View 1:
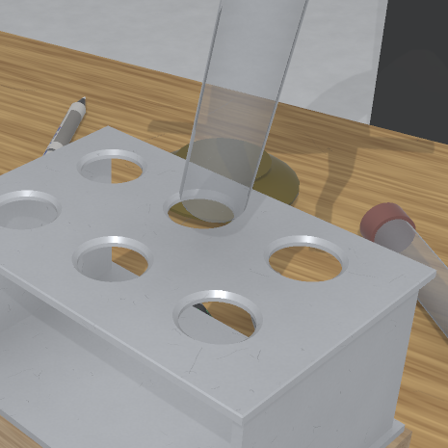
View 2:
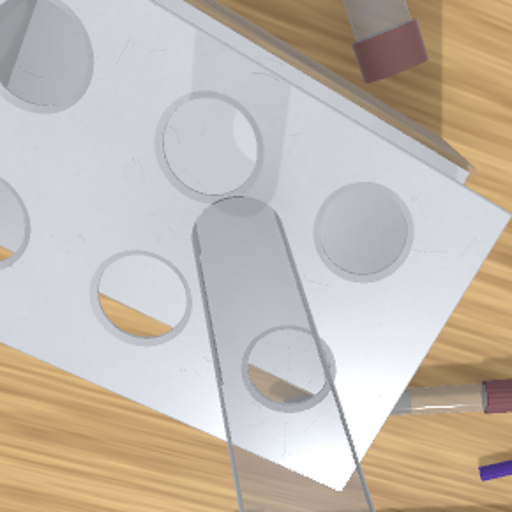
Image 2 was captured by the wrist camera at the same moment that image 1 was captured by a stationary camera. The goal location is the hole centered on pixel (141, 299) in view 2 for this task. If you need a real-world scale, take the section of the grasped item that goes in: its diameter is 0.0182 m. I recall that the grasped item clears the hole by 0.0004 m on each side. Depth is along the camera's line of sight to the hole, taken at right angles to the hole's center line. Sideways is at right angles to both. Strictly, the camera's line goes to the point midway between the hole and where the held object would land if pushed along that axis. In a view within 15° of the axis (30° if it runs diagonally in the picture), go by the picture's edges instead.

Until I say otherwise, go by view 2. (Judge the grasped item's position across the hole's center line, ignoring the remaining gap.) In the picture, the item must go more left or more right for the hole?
More left
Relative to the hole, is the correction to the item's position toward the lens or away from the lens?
Away from the lens
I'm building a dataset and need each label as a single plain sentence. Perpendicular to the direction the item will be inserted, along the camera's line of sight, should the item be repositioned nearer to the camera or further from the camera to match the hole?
It should be repositioned further from the camera.
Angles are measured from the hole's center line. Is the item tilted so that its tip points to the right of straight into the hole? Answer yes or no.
no
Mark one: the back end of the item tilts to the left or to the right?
right
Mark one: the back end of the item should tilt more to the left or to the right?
left
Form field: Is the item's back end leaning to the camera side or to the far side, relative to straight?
The back end leans 11° to the far side.
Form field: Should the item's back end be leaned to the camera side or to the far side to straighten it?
The back end should be leaned 11° to the camera side.
